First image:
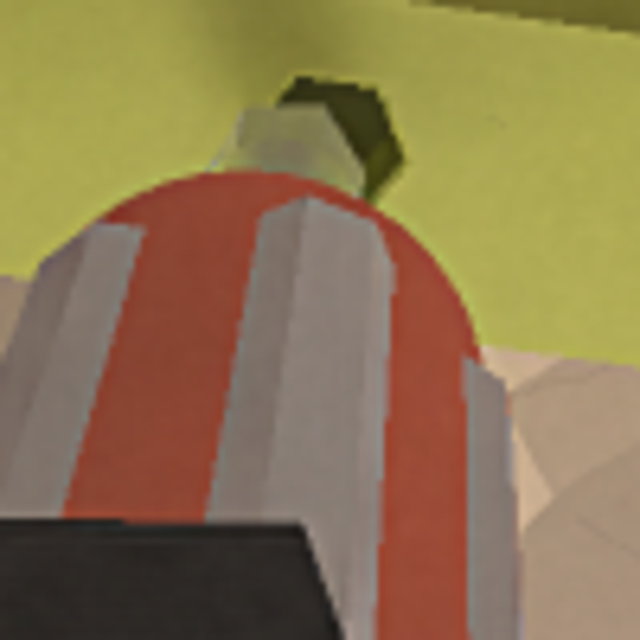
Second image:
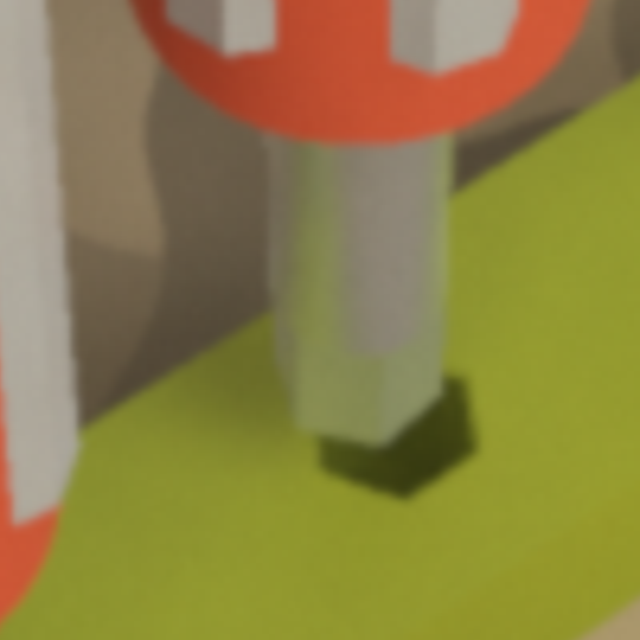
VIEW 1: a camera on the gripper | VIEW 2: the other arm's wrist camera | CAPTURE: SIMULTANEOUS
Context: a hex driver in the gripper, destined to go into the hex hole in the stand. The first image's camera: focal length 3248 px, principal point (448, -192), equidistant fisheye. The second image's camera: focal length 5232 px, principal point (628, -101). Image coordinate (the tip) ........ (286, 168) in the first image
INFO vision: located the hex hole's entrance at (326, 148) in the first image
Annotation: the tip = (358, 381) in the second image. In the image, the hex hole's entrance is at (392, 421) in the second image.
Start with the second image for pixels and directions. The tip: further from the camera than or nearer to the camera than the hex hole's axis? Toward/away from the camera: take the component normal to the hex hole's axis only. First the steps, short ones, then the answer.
The second image: tip at (358, 381), hex hole at (392, 421)
The first image: tip at (286, 168), hex hole at (326, 148)
Let g be the gap along the axis, d the offset away from the second image's camera, and s the offset to the right in the second image
s ≈ -2.0 mm
In the second image it looks 2.2 mm out along the axis: 0.54 g + 0.84 d + 0.01 s = 2.2
In the first image it looks 1.5 mm out along the axis: 0.29 g - 0.75 d + 0.6 s = 1.5
Solving: g = 6.1 mm, d = -1.3 mm
Final answer: nearer
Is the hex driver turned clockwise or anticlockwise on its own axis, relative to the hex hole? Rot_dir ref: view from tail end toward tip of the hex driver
anticlockwise
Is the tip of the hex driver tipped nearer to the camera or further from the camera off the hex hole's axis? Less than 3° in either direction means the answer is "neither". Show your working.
Tip at (358, 381)
30 mm back along its center line: (359, 65)
If it were straight, that would be at (359, 65)
The difference has a component of 0.0 px nearer to the camera
At about 15.64 px/mm, that's 0.0 / 15.64 = 0.0 mm
Its tail end leans asin(0.0 / 30) = 0° that way
Final answer: neither
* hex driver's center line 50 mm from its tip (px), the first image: (235, 474)
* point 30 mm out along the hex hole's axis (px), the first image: (306, 303)
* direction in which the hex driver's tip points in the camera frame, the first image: [0.00, -0.18, 0.98]
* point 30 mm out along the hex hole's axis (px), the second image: (396, 114)
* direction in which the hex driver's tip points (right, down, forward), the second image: [-0.04, 0.62, 0.79]
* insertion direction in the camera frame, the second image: [-0.04, 0.62, 0.79]
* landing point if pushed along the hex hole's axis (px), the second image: (357, 439)
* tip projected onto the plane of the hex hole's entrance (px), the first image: (290, 140)
